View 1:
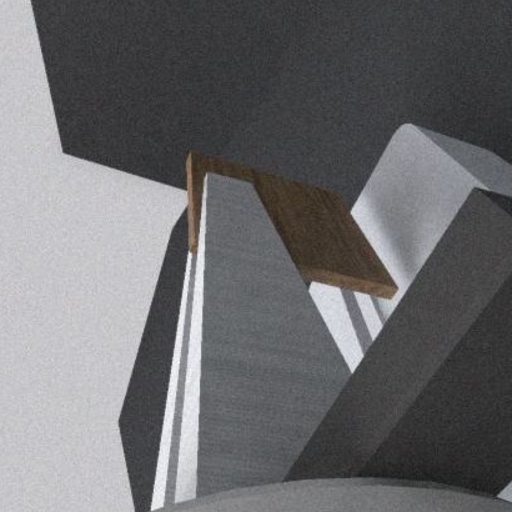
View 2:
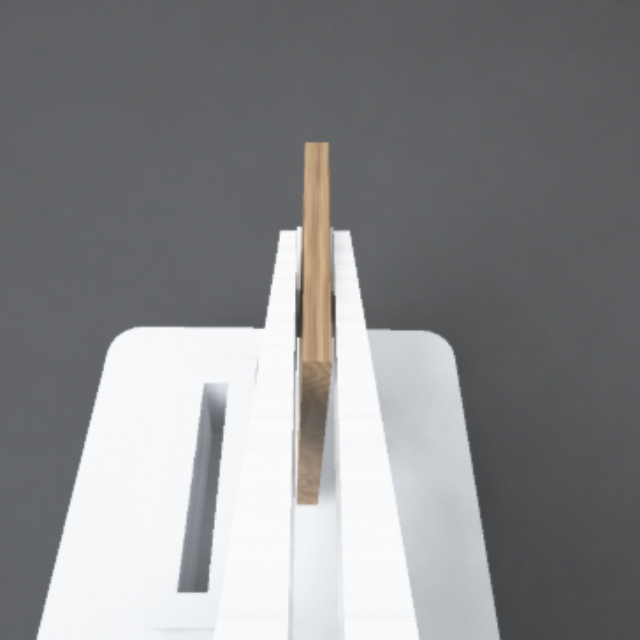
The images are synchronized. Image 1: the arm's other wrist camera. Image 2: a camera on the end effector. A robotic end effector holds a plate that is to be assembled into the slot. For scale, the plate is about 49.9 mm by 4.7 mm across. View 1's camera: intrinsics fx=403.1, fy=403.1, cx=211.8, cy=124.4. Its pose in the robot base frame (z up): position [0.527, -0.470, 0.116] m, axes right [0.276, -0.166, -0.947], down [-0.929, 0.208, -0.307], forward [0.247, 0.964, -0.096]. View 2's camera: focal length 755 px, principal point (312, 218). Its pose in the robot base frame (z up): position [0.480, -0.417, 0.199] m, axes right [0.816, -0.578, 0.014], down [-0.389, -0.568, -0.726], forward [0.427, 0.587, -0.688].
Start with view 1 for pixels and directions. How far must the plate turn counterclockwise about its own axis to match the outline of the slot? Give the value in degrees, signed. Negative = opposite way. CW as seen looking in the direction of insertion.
0
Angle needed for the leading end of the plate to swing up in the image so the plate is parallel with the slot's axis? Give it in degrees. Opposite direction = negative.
-2
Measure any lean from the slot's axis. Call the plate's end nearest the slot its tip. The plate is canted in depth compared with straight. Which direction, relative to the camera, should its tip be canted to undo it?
Toward the camera
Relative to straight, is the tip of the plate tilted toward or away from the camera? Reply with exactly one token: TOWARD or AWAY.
AWAY
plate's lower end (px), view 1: (360, 238)
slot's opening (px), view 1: (360, 328)
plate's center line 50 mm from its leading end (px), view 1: (227, 202)
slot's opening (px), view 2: (205, 475)
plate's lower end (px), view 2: (307, 402)
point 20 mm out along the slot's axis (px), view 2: (198, 429)
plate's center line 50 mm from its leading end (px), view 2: (314, 280)
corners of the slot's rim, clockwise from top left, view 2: (204, 381), (228, 381), (207, 592), (177, 592)
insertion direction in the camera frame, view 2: [-0.01, 0.73, 0.69]
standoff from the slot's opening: 6.0 mm
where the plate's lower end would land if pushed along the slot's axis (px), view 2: (307, 415)
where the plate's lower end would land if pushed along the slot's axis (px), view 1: (376, 243)
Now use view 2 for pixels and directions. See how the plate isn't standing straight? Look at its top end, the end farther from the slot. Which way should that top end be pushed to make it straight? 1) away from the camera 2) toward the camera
1
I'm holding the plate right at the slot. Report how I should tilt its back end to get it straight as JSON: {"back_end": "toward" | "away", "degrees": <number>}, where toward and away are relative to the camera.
{"back_end": "away", "degrees": 6}
